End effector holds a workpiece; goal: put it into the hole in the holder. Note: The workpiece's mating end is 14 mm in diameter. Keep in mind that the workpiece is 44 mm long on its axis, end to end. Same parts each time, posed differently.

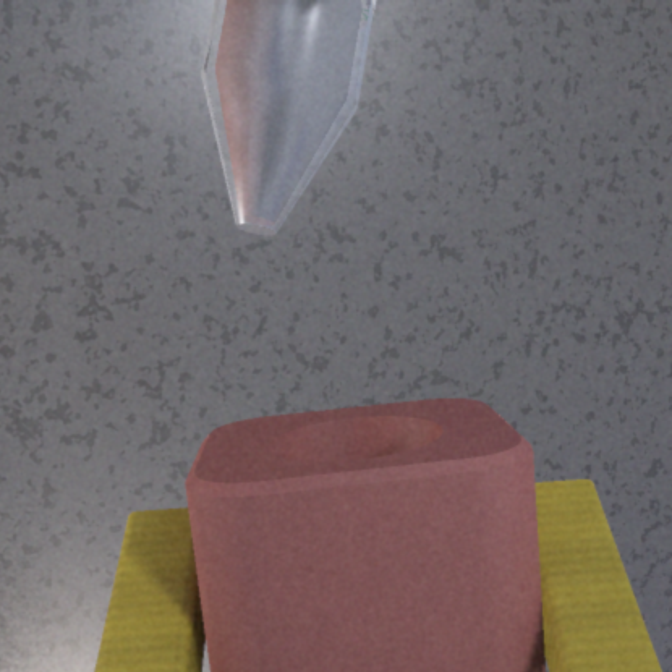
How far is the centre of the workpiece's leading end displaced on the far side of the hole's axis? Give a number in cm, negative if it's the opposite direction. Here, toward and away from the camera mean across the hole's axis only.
0.0

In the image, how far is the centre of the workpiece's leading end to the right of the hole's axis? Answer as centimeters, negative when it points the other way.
-0.7

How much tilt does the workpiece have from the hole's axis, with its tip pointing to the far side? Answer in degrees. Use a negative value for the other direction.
-14
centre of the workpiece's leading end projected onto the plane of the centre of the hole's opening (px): [280, 445]

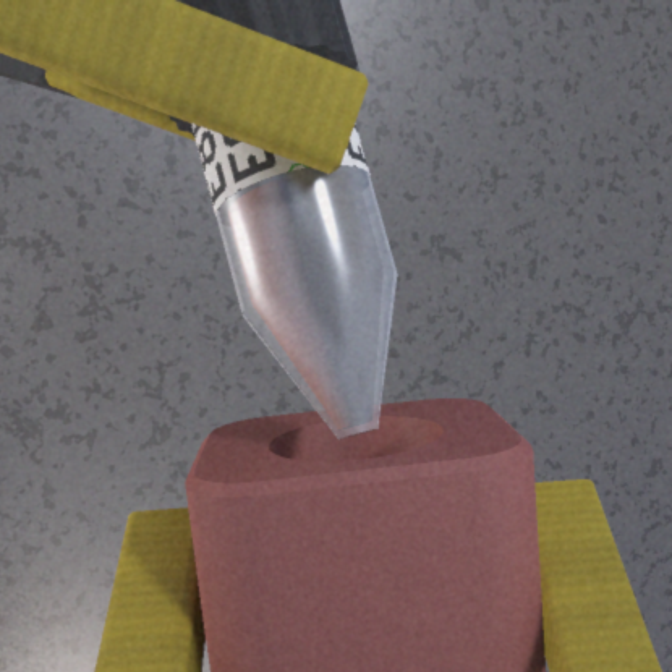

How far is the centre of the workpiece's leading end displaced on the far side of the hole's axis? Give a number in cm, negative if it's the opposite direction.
-0.5

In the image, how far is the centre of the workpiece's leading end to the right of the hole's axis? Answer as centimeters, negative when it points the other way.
0.0

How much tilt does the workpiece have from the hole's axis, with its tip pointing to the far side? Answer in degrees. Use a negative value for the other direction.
-16
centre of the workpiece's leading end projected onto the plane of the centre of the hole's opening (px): [359, 451]

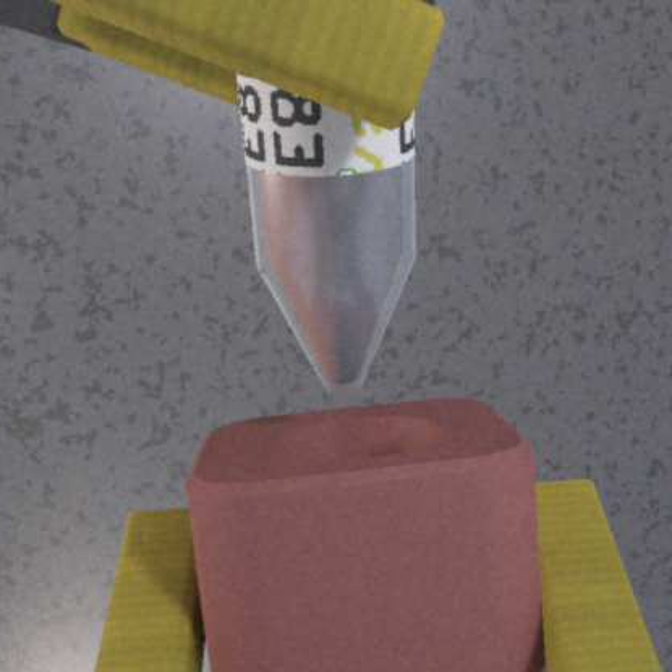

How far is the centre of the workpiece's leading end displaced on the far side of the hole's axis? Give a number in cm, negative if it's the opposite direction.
+0.3

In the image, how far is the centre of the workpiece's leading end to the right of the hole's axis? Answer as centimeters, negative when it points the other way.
-0.1

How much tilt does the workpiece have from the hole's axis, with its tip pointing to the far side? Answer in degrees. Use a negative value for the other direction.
+17
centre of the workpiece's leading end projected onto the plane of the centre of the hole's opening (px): [347, 431]

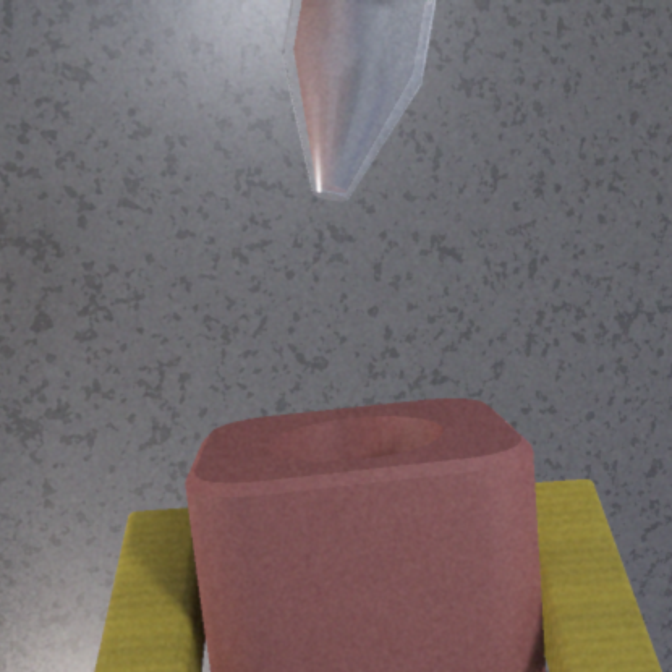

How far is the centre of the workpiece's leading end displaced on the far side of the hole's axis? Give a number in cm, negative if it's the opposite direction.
+0.9

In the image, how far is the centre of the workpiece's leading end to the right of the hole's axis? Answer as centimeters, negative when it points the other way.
0.0

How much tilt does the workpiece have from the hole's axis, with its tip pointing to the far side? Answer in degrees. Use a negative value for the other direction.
-10
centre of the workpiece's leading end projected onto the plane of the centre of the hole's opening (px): [351, 415]

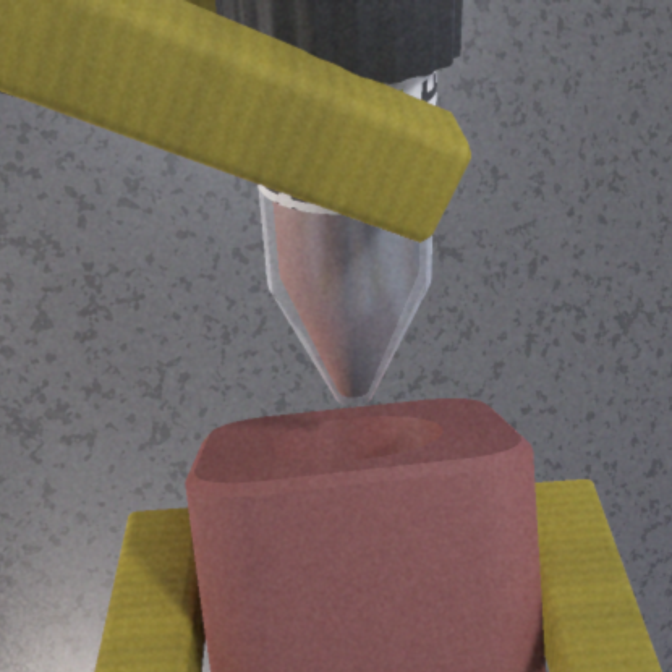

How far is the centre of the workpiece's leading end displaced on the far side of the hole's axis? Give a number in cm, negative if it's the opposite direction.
+0.2

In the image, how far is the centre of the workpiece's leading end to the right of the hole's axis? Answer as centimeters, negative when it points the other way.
0.0

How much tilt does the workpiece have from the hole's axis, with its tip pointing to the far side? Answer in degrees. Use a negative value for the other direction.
+25
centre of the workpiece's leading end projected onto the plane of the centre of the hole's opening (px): [357, 432]

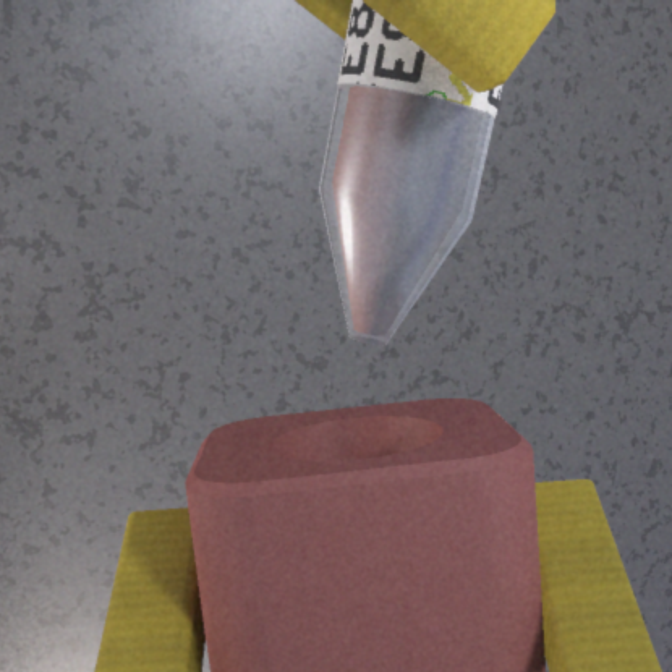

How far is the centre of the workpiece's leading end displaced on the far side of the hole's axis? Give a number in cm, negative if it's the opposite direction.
+0.2

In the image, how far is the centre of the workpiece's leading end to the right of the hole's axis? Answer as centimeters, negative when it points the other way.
+0.2

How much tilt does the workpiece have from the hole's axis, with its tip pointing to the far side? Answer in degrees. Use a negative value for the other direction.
+2
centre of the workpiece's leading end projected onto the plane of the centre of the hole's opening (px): [376, 430]

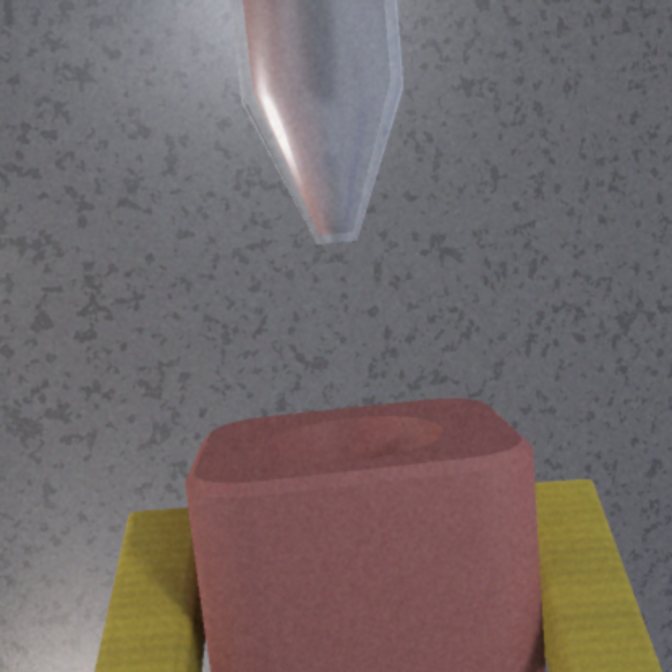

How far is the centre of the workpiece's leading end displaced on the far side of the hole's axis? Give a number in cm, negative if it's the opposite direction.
0.0

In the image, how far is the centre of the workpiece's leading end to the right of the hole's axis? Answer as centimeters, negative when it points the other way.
0.0

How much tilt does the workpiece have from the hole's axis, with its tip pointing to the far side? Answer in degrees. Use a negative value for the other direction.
0
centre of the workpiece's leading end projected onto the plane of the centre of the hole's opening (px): [355, 436]

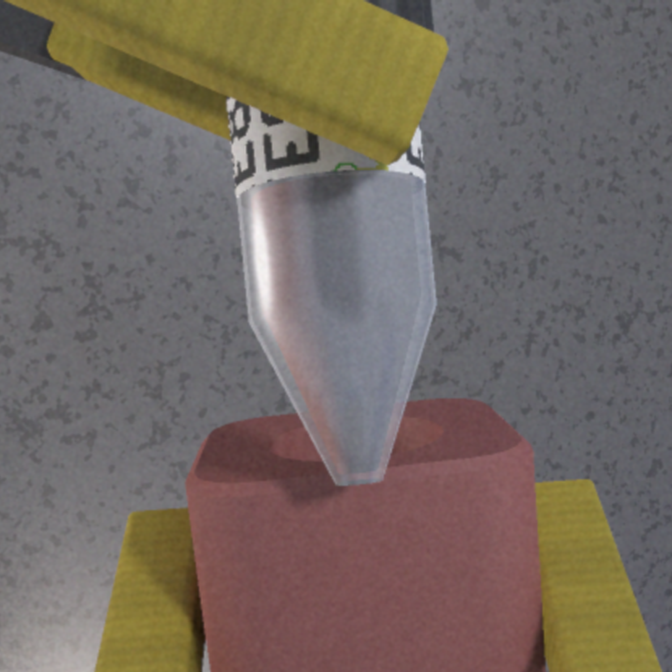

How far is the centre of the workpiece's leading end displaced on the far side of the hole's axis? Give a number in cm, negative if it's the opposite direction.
-1.6

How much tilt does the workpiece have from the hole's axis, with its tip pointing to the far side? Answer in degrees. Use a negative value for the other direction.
-10
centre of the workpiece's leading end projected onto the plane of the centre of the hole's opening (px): [359, 488]
